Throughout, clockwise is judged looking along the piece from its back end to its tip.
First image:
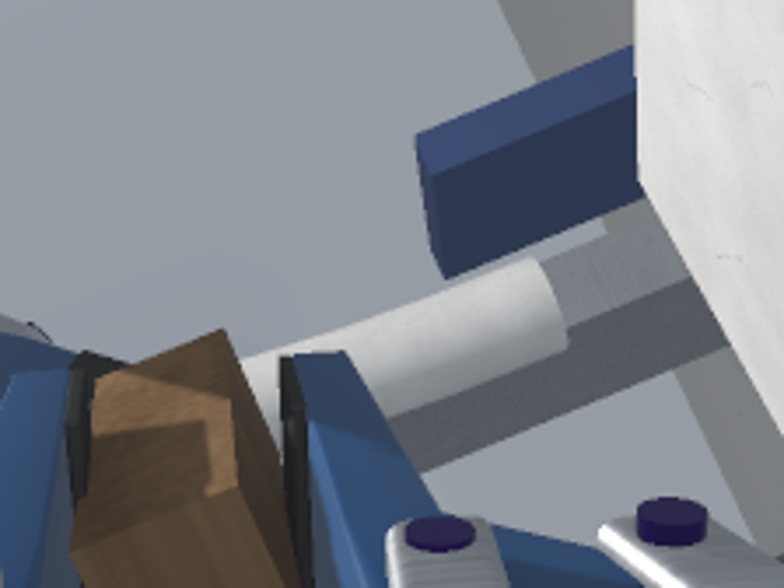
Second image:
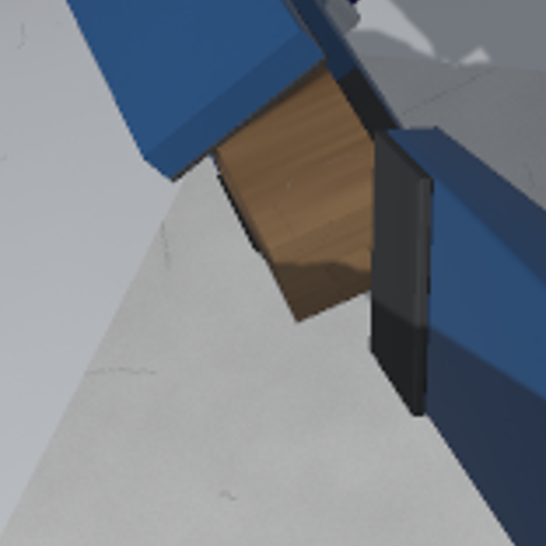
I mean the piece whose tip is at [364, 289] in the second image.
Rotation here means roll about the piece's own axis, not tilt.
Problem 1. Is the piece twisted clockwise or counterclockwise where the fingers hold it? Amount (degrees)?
counterclockwise, 20°
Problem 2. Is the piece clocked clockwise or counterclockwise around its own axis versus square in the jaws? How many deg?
counterclockwise, 20°
